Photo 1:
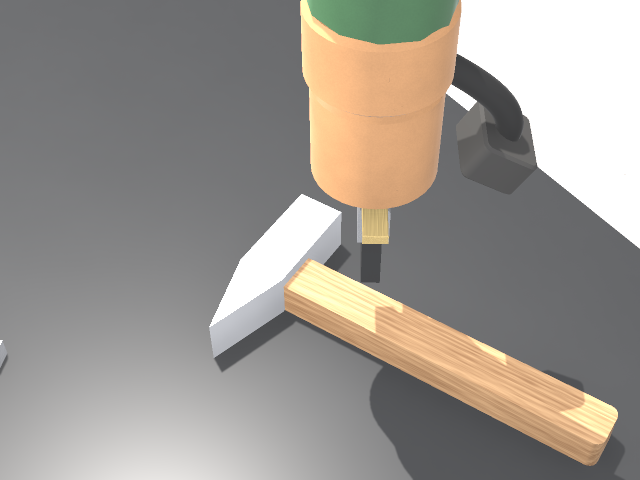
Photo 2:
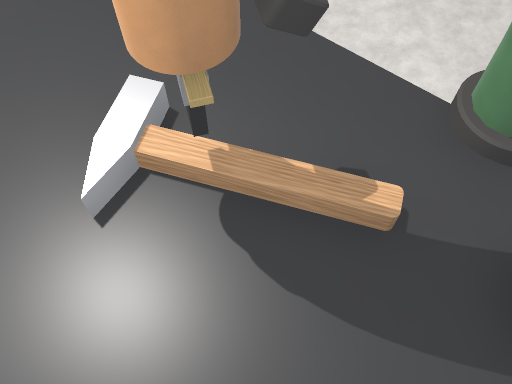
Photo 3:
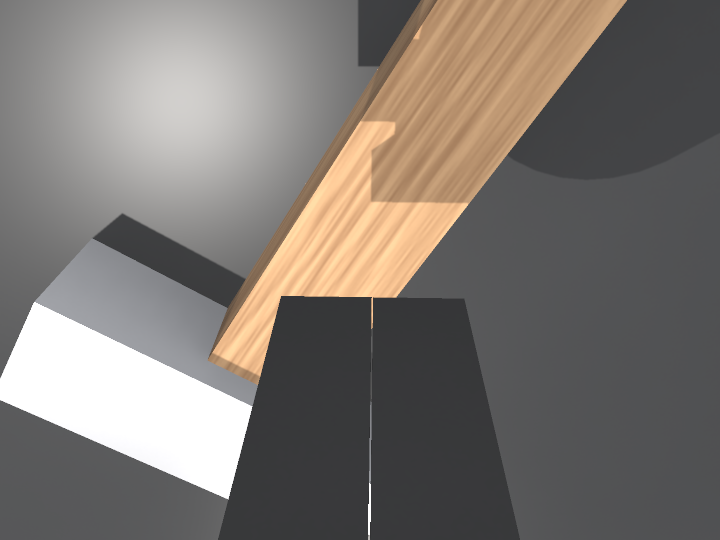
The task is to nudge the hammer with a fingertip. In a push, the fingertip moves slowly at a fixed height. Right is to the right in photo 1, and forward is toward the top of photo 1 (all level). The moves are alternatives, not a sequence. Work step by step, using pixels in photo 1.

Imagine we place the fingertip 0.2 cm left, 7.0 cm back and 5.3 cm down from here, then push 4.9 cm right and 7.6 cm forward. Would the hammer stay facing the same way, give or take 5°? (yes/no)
Center of mass: (295, 274)
Path: (367, 420) to (444, 313)
Looking along the push, its line passes 9.1 cm right of the center of mass.
Pushing on the right turns it counterclockwise.
Answer: no

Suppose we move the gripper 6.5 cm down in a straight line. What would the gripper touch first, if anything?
Path of the gripper's tip: (369, 265) to (366, 333)
Height above the table: 6.1 cm to -0.3 cm
After 4.0 cm, a finger hits the hammer at (375, 308).
Answer: The hammer
